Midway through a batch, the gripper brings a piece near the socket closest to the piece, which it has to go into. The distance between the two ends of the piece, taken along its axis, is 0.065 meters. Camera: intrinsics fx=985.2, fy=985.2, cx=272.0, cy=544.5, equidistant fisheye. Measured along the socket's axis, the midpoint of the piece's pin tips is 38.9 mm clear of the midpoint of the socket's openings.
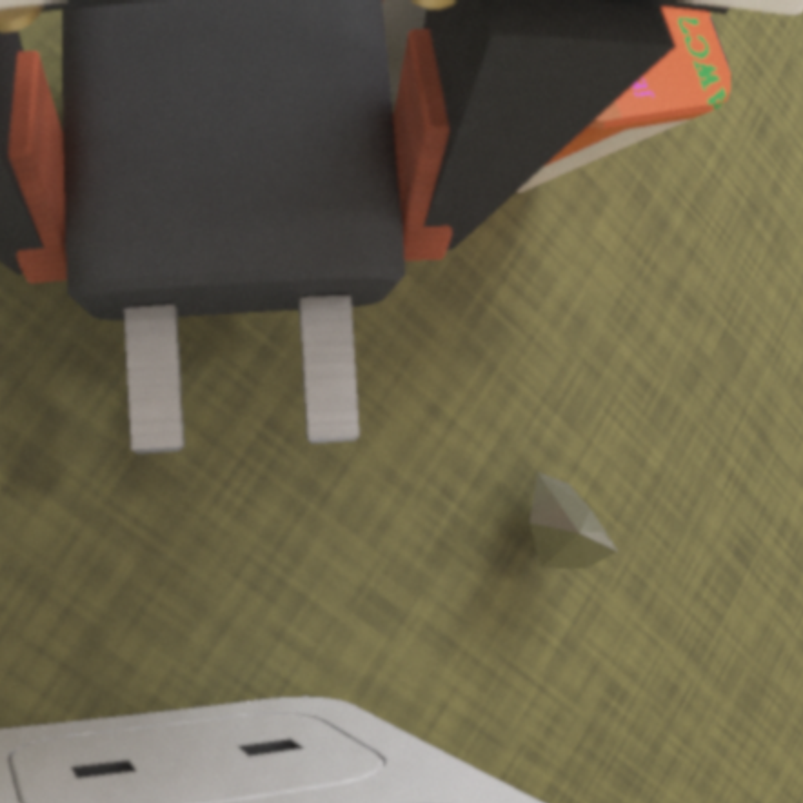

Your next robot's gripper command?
Roll the piece 18° counterclockwise, as seen from its rear end. Move the piece 0.94 cm left and 0.36 cm towards the camera. Then guide it straight in.
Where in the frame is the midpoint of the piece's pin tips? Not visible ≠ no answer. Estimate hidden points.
(245, 446)
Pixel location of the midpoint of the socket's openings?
(188, 758)
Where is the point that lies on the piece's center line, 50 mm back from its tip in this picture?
(225, 72)
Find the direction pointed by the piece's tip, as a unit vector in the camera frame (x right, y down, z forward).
[0.06, 0.99, 0.09]
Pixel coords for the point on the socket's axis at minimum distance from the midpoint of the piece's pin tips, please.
(170, 449)
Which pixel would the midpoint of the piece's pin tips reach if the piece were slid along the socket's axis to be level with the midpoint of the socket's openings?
(260, 746)
